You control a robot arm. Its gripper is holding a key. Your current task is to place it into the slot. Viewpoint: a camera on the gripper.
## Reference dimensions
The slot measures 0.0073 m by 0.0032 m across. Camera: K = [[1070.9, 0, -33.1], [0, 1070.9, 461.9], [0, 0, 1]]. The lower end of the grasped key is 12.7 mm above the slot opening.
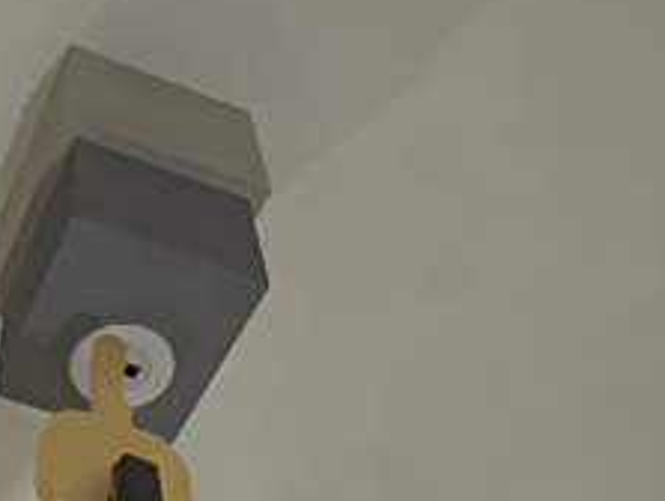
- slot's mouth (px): [121, 367]
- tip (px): [110, 340]
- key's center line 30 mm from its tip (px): [113, 441]
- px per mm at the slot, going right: 4.9
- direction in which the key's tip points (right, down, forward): [0.09, -0.65, 0.76]
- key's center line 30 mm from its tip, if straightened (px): [112, 441]
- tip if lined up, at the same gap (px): [123, 405]
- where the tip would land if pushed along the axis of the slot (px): [109, 303]
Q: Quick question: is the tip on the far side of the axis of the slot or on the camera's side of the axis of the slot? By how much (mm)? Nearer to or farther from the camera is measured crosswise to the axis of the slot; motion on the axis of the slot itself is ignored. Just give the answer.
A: camera's side, 15.4 mm
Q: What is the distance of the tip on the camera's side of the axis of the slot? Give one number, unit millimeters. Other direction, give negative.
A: 15.4
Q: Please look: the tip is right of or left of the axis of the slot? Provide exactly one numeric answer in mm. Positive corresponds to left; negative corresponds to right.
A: 2.0
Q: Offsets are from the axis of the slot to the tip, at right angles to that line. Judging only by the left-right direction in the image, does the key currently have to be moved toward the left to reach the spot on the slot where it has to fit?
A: No
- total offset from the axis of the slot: 15.5 mm
